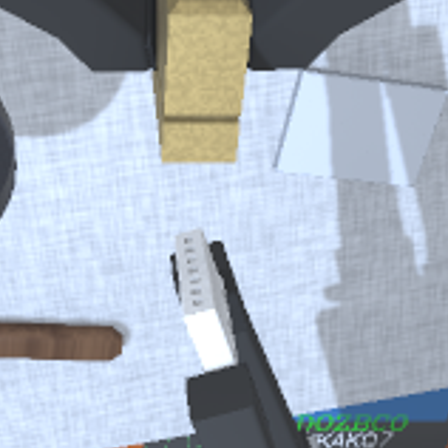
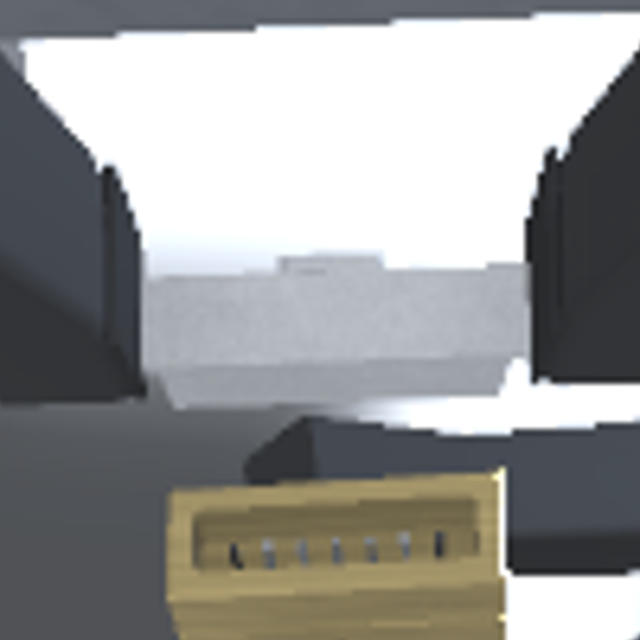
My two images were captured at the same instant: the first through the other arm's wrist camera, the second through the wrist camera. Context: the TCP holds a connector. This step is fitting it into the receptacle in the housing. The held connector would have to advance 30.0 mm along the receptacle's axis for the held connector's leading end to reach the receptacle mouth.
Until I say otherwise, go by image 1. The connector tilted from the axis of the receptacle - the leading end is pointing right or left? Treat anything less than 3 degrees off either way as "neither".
left
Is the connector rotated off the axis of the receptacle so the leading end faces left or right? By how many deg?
left, 20 degrees
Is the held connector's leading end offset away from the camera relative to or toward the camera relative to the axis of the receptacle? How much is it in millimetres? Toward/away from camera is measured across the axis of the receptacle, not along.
toward, 1.8 mm
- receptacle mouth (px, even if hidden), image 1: (189, 112)
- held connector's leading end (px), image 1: (193, 269)
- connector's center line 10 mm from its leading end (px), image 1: (208, 311)
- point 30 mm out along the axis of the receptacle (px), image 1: (179, 262)
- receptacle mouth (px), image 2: (334, 533)
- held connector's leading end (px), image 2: (335, 365)
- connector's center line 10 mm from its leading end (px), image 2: (334, 332)
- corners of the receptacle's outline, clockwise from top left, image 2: (193, 510), (476, 493), (479, 557), (193, 573)
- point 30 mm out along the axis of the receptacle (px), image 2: (306, 339)
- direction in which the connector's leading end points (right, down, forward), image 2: [0.06, 0.01, 1.00]
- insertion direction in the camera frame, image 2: [0.12, 0.35, 0.93]
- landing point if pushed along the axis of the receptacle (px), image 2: (359, 556)
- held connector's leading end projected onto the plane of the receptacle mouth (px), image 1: (206, 119)
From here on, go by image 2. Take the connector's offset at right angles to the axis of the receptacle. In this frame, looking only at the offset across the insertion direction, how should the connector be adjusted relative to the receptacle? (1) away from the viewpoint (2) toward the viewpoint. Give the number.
1
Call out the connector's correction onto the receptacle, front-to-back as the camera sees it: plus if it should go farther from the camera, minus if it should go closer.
+2.5 mm
